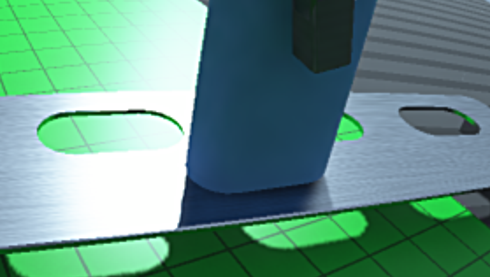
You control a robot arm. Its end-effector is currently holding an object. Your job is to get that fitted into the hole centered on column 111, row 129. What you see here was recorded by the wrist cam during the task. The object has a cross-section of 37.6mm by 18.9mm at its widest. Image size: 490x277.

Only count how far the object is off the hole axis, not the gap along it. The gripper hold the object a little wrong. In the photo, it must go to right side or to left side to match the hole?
Left side
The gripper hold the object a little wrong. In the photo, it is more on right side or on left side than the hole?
Right side
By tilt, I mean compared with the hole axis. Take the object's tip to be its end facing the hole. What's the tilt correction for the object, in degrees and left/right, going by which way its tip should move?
3° left
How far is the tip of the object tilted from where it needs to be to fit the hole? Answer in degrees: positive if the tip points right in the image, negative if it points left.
+3°
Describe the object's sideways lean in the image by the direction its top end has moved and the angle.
Left, 3°
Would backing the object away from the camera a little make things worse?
No
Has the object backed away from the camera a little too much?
No
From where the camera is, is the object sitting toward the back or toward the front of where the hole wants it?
front
